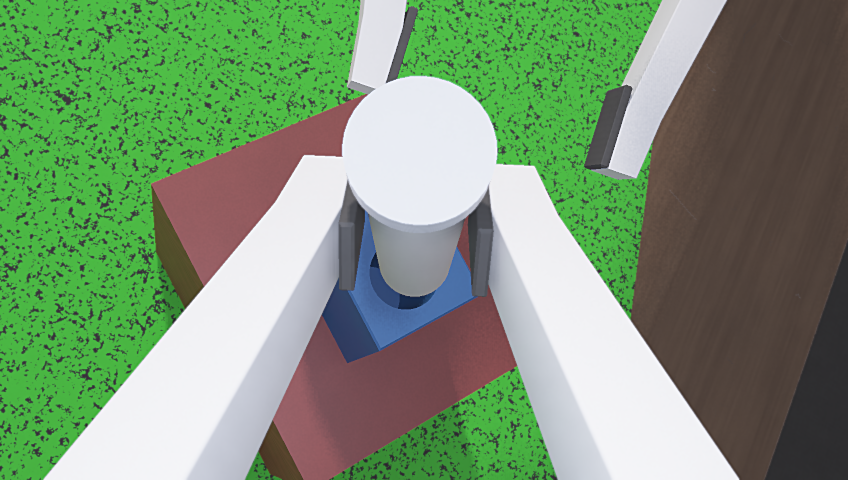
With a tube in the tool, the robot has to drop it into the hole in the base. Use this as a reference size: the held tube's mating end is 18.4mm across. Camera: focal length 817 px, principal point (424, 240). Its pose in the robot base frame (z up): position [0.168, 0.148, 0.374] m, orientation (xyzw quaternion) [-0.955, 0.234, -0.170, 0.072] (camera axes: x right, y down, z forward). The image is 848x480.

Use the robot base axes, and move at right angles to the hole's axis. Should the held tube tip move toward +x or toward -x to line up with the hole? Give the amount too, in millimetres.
+x, 3.4 mm
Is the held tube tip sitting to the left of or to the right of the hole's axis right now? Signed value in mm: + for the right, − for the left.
-3.4
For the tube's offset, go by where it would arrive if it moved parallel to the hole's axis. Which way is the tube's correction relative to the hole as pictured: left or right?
Right
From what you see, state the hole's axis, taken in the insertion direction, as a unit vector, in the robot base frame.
[0.00, 0.00, -1.00]
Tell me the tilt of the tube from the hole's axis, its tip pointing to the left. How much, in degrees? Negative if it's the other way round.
-16
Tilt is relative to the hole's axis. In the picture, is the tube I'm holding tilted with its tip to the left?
No
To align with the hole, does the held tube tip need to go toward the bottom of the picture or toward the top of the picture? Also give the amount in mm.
up, 0.9 mm
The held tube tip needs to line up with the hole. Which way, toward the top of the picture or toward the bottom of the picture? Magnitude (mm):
up, 0.9 mm
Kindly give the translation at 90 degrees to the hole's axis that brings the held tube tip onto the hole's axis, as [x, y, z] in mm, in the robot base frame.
[3.4, -0.8, 0.0]
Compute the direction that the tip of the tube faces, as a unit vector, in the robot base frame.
[0.25, -0.10, -0.96]
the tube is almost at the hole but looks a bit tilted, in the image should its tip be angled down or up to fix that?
its tip should be angled down.
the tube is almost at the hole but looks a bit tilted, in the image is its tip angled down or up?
its tip is angled up.
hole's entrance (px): (404, 273)
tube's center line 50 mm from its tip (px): (416, 220)
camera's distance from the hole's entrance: 23.3 cm
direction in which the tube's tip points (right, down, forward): [-0.02, 0.19, 0.98]
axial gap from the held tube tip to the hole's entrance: 21.6 mm
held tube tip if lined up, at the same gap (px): (426, 259)
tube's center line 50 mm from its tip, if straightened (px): (484, 214)
